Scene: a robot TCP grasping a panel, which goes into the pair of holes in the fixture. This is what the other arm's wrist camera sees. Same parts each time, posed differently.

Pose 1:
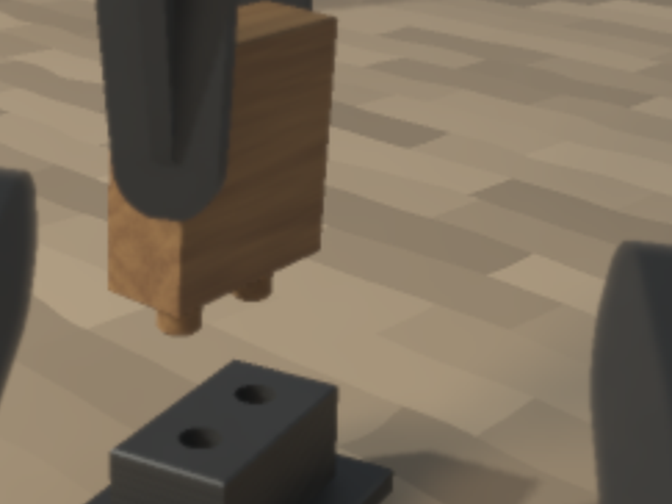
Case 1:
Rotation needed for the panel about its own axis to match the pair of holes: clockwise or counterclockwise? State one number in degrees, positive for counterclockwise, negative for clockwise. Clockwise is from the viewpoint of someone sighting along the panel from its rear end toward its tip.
8
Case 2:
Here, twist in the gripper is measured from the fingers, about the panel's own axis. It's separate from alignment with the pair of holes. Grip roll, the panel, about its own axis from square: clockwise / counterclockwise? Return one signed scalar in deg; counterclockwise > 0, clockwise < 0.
-22
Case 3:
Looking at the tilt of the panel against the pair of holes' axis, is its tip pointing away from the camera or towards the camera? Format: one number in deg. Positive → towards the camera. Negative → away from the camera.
-1
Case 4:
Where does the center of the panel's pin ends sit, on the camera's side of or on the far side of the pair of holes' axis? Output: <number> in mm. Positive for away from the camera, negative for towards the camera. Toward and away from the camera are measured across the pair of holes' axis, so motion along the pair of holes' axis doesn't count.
-0.1
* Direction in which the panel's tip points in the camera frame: [-0.04, 0.91, 0.42]

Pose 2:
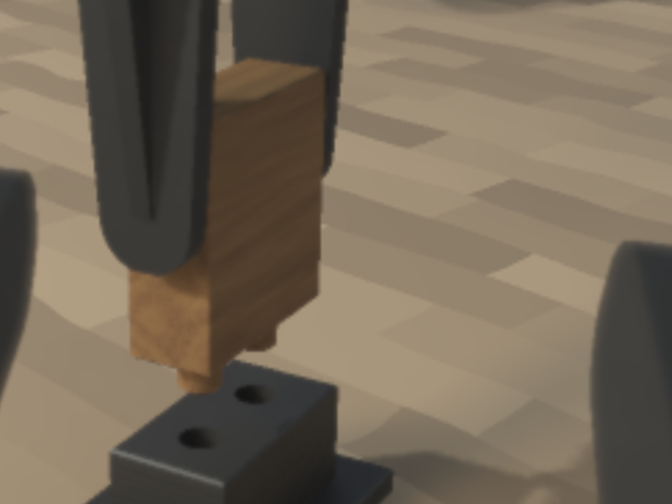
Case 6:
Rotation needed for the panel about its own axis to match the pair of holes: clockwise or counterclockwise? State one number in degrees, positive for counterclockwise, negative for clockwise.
0
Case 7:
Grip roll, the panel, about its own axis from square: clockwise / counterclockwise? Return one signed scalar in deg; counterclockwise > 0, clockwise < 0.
0
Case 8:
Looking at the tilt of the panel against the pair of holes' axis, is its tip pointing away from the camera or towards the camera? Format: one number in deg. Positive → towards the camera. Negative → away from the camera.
0
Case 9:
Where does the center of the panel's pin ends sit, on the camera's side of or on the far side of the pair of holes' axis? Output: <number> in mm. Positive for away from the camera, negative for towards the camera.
0.0
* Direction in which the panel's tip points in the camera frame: [0.00, 0.92, 0.40]

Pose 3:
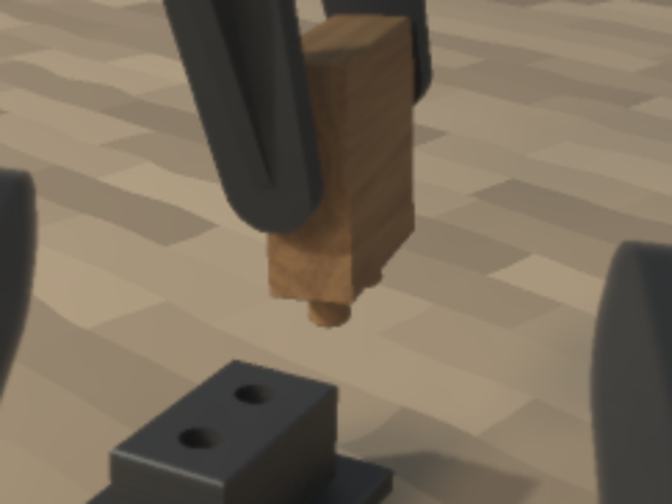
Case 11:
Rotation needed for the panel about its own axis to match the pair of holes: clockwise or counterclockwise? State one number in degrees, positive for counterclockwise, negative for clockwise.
-8
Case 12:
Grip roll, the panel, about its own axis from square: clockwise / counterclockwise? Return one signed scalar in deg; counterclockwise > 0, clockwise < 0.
8
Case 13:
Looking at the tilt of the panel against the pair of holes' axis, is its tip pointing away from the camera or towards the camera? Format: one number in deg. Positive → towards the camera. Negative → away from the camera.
1
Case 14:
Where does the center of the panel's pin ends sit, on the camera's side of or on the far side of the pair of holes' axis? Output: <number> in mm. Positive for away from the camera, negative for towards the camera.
18.2
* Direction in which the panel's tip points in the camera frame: [0.06, 0.92, 0.38]

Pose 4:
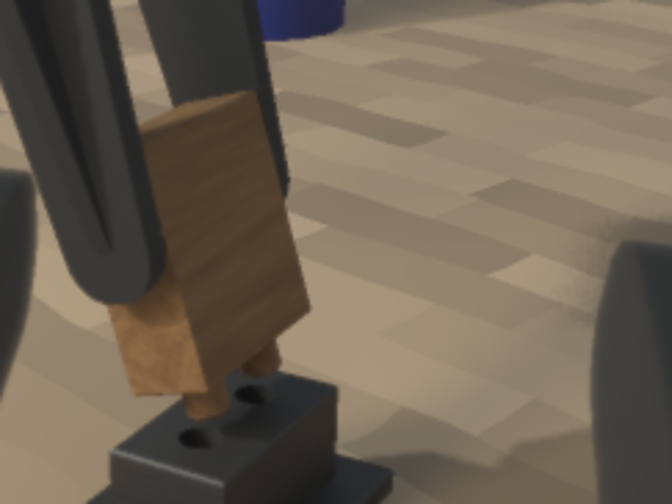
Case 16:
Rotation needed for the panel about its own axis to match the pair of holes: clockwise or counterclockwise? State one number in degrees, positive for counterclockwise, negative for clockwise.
-1
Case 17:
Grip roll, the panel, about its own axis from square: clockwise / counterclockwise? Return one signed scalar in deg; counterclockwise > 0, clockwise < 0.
0
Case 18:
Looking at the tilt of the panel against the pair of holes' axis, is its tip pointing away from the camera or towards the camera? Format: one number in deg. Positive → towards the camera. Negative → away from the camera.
9
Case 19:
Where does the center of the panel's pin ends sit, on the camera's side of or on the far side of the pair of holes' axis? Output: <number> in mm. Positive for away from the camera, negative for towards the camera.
1.6
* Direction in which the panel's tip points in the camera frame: [0.26, 0.94, 0.24]

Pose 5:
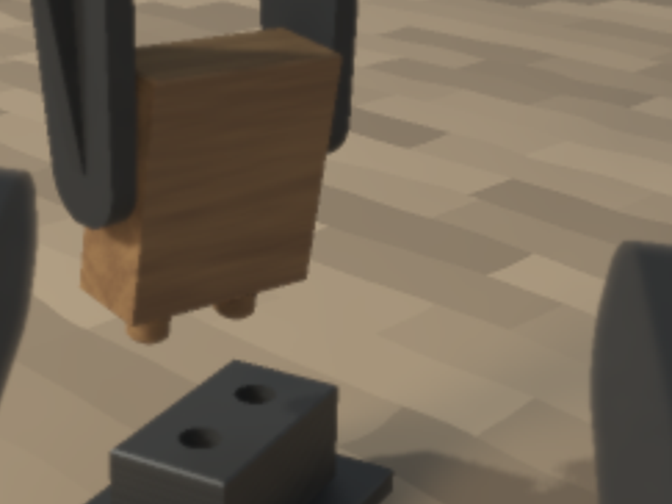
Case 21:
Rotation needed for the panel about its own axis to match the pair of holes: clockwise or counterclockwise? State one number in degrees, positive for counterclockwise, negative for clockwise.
20
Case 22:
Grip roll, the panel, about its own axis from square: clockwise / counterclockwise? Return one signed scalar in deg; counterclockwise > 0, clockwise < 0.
-1
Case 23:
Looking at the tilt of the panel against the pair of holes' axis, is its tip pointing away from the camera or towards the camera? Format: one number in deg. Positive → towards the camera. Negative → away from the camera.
-4
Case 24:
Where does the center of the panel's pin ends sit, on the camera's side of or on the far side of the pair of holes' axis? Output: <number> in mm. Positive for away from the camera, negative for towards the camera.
3.6
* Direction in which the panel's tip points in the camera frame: [-0.11, 0.88, 0.46]
